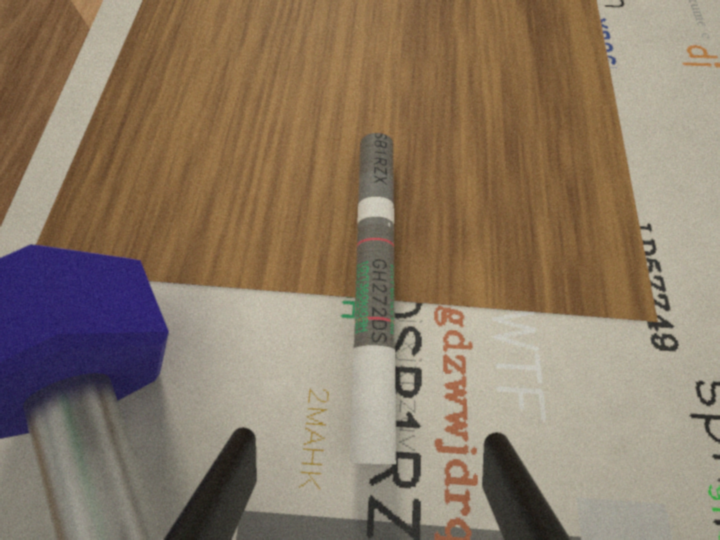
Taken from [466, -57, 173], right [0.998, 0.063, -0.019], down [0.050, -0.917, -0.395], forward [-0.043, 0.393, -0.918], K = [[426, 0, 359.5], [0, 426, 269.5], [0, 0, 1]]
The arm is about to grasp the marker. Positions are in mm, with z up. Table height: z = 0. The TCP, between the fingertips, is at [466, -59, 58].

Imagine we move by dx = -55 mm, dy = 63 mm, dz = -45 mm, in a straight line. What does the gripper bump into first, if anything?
The dumbbell

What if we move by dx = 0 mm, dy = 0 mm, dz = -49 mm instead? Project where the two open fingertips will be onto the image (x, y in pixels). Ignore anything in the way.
[290, 456] and [447, 459]

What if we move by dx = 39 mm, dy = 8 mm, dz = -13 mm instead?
[412, 433] and [612, 437]

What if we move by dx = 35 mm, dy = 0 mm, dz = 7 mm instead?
[403, 468] and [648, 473]

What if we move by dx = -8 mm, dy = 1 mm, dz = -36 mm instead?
[260, 451] and [430, 454]

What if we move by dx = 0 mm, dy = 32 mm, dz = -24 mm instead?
[290, 351] and [458, 353]

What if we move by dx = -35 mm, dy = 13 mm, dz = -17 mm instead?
[163, 400] and [346, 404]

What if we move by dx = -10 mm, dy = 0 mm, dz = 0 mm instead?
[217, 454] and [440, 459]
